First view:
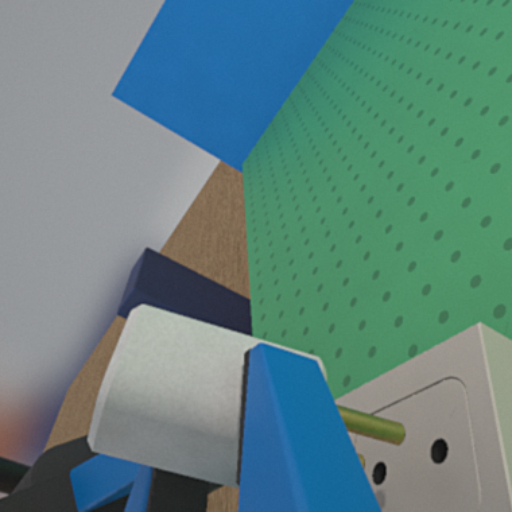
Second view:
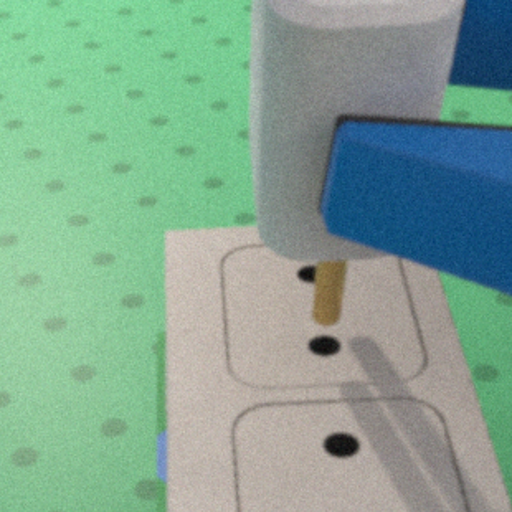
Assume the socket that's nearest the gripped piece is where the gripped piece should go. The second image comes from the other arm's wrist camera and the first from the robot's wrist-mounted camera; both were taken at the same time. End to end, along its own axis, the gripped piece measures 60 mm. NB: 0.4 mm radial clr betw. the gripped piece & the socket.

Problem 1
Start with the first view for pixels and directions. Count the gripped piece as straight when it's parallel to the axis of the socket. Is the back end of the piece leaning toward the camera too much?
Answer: No

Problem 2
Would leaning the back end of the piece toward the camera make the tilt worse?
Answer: No

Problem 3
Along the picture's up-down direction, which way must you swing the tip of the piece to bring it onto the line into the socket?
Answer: Downward

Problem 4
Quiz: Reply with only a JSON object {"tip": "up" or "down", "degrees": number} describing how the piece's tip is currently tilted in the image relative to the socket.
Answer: {"tip": "up", "degrees": 8}

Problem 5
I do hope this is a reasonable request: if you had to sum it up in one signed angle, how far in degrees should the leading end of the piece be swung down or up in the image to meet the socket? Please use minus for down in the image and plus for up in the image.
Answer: -8°
